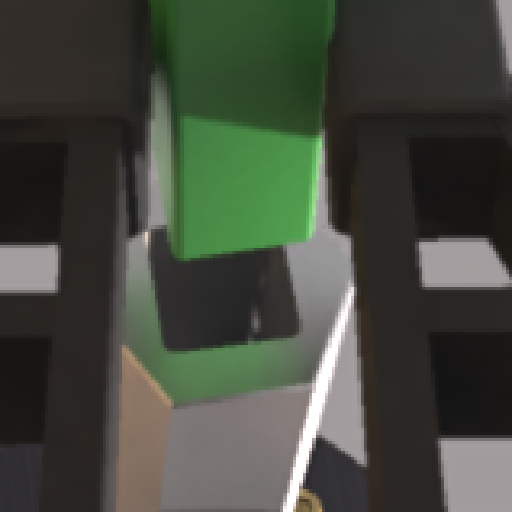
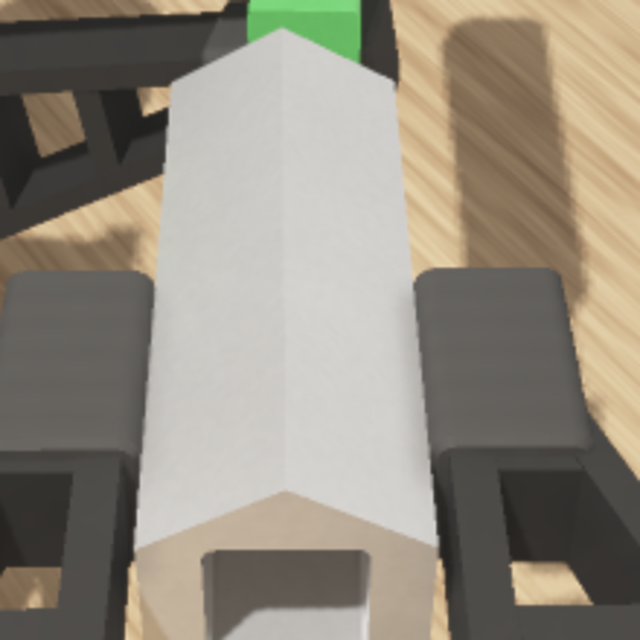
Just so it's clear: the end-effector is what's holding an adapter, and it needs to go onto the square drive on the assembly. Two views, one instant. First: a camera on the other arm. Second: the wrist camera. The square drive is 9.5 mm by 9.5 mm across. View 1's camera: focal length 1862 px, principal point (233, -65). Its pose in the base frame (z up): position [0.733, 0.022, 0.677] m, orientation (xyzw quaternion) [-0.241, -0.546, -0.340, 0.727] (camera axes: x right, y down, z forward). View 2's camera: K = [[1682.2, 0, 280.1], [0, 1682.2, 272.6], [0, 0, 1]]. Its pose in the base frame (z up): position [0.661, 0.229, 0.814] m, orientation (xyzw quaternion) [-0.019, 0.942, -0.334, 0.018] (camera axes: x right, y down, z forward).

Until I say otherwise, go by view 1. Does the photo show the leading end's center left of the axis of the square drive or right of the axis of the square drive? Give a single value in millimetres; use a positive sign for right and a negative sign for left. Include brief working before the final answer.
Leading end at (222, 281), square drive at (231, 189)
Gap along the axis ≈ 10.0 mm
Pushed straight on, it lands at (224, 207)
Its miss has a component of 7.0 px left
Scale that way ≈ 14.85 px/mm
Offset = 7.0 / 14.85 = 0.5 mm
Answer: -0.5
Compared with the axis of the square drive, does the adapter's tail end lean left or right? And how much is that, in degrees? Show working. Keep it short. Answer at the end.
Leading end at (222, 281)
30 mm back along its center line: (198, 444)
If it were straight, that would be at (217, 460)
The difference has a component of 20.0 px left
At about 11.93 px/mm, that's 20.0 / 11.93 = 1.7 mm
Its tail end leans asin(1.7 / 30) = 3° that way, so its leading end points right
Answer: left, 3°
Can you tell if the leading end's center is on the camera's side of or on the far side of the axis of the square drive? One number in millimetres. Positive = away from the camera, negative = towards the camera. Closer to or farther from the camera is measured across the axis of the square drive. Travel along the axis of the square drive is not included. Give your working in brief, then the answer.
View 1: leading end at (222, 281), square drive at (231, 189)
View 2: leading end at (283, 132), square drive at (303, 60)
Let g be the gap along the axis, d the offset away from view 1's camera, and s the offset to the right in view 1
s ≈ -0.5 mm
In view 1 it looks 6.5 mm out along the axis: 0.53 g - 0.85 d = 6.5
In view 2 it looks -1.2 mm across the axis (right is positive): 0.97 d - 0.26 s = -1.2
Solving: g = 10.1 mm, d = -1.4 mm
Answer: -1.4
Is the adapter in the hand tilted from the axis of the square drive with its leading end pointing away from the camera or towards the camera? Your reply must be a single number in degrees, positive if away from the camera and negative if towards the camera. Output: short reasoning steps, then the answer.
Leading end at (222, 281)
30 mm back along its center line: (198, 444)
If it were straight, that would be at (217, 460)
The difference has a component of 15.1 px away from the camera
At about 11.28 px/mm, that's 15.1 / 11.28 = 1.3 mm
Its tail end leans asin(1.3 / 30) = 2° that way, so its leading end points towards the camera
Answer: -2
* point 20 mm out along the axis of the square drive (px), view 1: (227, 330)
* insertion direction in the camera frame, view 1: [0.02, -0.64, -0.77]
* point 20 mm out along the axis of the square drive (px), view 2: (293, 197)
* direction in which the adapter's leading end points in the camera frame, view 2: [0.00, -0.66, 0.75]
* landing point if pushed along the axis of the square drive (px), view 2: (288, 67)
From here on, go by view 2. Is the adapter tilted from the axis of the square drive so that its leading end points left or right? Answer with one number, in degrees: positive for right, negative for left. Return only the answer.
-3
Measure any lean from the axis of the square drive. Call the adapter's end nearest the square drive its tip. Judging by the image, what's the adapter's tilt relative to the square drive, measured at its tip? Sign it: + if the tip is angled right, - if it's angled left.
-3°
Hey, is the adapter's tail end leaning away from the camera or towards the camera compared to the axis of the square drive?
away
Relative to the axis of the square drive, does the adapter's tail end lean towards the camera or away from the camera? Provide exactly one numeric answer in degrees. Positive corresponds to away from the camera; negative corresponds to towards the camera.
2
